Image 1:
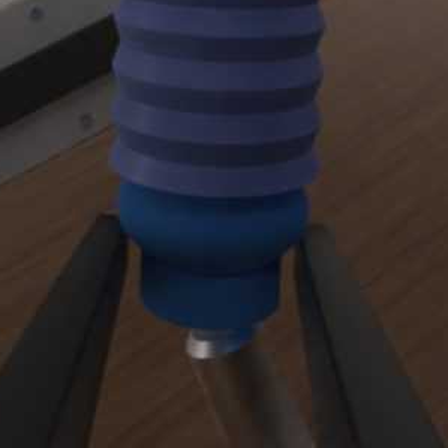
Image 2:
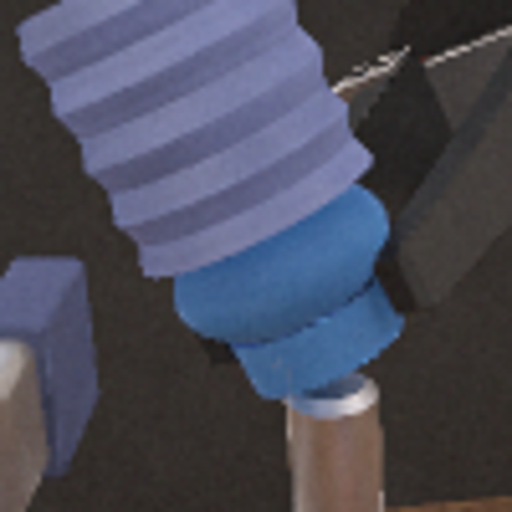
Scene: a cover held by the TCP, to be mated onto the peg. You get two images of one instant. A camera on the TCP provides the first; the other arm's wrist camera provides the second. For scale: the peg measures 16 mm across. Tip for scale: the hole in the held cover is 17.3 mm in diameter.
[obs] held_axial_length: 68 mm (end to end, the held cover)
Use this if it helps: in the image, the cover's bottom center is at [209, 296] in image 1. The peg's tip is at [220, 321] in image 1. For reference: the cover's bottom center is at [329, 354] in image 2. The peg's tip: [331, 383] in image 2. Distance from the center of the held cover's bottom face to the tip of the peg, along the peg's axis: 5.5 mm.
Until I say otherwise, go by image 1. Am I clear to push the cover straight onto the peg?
Not yet. Swing the cover's top 24° left, pivoting on its bottom. Then guide it straight on.
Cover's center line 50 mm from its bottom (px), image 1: [218, 41]
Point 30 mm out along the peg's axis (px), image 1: [163, 182]
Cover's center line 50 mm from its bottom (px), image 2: [188, 80]
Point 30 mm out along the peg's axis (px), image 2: [321, 216]
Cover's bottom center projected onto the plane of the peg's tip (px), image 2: [331, 383]
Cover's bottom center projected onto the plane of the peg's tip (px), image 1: [219, 322]

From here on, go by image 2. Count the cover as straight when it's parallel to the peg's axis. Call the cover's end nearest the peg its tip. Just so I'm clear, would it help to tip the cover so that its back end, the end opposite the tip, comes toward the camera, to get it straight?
Yes

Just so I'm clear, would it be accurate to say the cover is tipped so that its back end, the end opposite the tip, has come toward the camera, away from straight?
No
